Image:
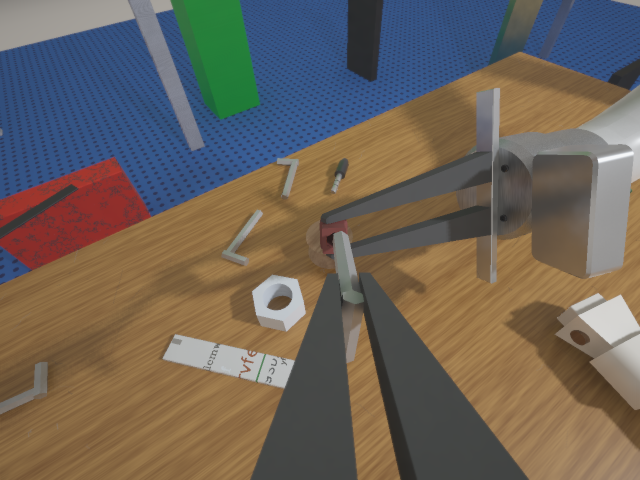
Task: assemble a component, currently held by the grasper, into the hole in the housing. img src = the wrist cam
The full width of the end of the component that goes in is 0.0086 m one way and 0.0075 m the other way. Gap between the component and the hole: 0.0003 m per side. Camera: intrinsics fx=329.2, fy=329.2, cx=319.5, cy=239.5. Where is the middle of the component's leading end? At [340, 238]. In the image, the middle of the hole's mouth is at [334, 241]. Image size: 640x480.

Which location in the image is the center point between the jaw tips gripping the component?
[348, 282]
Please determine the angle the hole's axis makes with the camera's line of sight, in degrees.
15
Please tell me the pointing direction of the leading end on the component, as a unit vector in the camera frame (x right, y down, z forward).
[-0.01, -0.40, 0.92]
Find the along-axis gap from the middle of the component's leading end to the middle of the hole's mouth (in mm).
4.4
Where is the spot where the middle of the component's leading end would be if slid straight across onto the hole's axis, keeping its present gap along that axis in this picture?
[334, 243]
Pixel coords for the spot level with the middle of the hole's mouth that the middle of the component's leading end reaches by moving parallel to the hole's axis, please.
[339, 236]
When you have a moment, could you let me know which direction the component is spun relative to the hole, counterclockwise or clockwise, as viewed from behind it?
Clockwise
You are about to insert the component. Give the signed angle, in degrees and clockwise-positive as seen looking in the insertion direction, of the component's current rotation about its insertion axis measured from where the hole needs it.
+8°
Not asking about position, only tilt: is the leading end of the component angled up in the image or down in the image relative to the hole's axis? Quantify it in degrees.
9 degrees up
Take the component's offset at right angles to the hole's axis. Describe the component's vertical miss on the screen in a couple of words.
Too far up
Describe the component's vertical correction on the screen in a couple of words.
Move it down
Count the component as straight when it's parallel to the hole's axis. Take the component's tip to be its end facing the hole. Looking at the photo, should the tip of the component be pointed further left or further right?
It should be pointed further right.
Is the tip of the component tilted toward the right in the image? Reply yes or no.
no
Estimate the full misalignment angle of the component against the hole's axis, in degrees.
9
